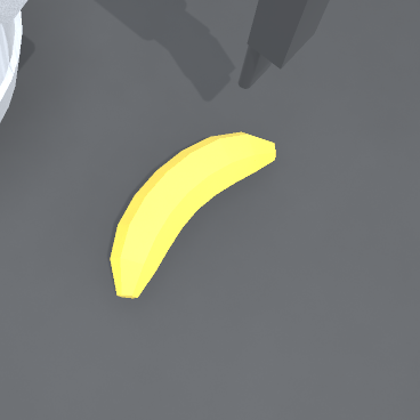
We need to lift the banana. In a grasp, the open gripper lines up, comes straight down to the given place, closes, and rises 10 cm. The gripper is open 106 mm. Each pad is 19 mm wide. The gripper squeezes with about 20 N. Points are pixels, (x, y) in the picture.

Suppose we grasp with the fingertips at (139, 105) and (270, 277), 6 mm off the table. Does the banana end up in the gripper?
Yes
